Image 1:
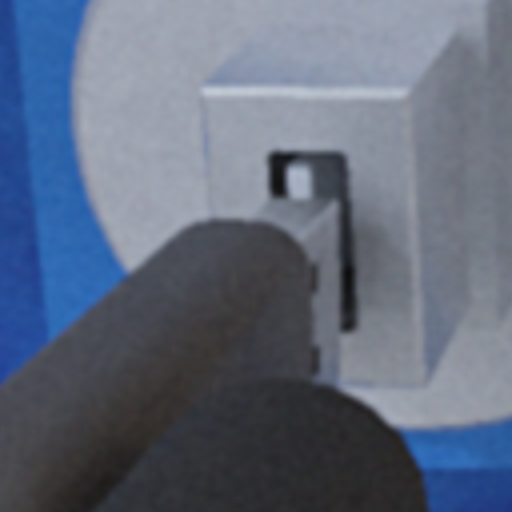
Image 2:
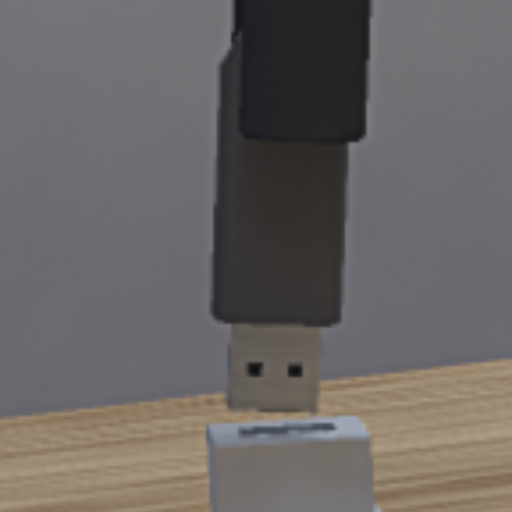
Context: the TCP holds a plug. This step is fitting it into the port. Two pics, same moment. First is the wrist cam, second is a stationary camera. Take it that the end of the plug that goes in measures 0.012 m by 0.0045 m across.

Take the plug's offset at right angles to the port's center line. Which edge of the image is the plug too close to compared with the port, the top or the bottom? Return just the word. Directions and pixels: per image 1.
bottom
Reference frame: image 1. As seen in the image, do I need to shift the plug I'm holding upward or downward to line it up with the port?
upward
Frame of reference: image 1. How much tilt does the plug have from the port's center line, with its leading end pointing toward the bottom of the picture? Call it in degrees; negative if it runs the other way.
+5
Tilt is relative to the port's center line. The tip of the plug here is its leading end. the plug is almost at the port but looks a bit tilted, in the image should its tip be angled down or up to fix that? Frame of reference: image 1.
its tip should be angled up.
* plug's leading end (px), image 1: (304, 288)
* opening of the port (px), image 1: (313, 242)
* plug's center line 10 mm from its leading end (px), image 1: (253, 346)
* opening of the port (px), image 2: (287, 429)
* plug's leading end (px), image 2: (271, 409)
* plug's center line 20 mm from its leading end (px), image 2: (277, 260)
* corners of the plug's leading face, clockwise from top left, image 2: (225, 404), (315, 407), (318, 414), (227, 410)
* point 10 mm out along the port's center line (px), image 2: (282, 355)
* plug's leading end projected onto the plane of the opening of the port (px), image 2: (273, 430)
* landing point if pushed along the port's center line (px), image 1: (318, 269)
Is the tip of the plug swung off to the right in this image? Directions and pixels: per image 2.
No.
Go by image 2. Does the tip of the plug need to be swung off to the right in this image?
Yes.
